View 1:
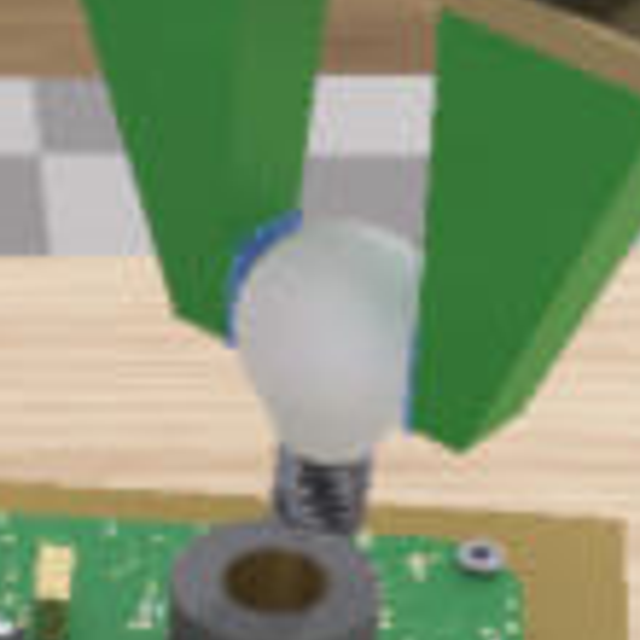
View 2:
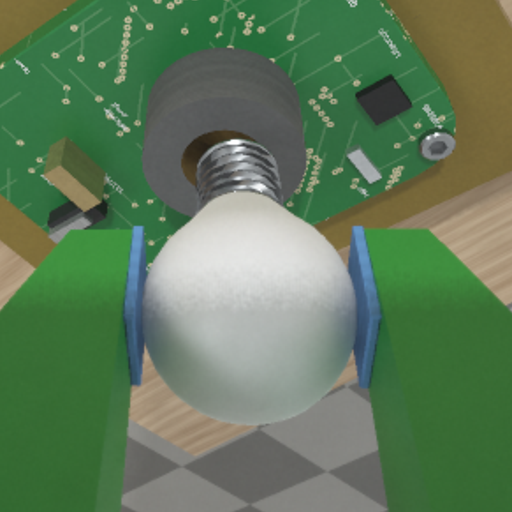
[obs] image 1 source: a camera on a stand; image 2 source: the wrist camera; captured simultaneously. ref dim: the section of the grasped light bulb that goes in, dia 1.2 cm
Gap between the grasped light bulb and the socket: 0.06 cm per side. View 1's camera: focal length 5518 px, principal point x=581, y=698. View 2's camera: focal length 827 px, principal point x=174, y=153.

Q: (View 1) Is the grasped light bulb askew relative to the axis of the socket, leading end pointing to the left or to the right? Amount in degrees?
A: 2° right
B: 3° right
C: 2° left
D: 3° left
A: D
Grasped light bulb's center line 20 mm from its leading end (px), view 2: x=244, y=270
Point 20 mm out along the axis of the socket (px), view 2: x=225, y=260
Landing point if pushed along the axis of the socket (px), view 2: x=235, y=137
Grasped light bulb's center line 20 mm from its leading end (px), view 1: x=335, y=378

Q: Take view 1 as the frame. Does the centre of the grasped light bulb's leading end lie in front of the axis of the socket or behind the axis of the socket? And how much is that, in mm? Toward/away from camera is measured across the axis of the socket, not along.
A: 3 mm behind

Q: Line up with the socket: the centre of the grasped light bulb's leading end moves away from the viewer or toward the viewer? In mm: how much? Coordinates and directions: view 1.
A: 3 mm toward
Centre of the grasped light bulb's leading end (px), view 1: x=317, y=517

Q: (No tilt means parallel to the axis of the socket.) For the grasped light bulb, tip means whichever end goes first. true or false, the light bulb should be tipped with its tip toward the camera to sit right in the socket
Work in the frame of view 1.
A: false

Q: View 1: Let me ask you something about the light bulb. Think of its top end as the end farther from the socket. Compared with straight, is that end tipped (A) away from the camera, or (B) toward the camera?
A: A
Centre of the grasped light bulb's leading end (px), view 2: x=236, y=170
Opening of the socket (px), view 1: x=275, y=581
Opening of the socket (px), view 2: x=223, y=163
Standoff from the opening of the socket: 7 mm
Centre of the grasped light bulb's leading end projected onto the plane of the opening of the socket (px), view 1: x=313, y=567
